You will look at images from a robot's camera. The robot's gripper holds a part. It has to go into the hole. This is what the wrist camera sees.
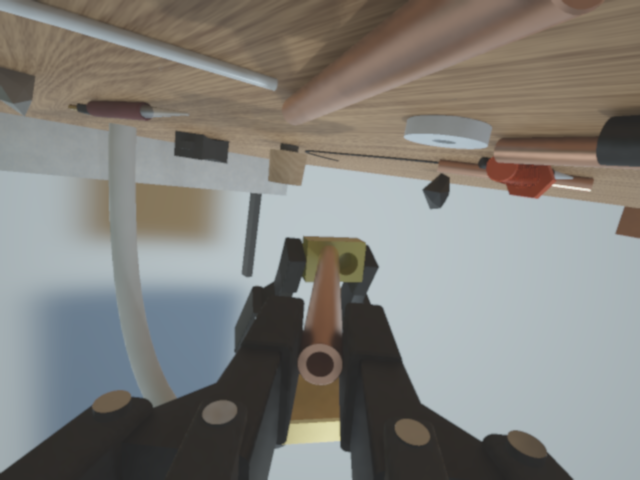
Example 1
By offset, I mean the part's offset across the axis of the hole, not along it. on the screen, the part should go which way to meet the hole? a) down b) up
a
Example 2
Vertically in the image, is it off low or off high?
High
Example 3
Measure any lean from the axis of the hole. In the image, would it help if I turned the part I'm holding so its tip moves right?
No
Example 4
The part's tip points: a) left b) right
b
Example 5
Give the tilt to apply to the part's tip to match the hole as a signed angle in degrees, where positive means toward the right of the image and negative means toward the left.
-17°
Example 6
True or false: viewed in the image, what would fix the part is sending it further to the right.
True
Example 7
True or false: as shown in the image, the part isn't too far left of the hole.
False
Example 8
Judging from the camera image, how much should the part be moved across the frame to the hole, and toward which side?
12.2 mm toward the right
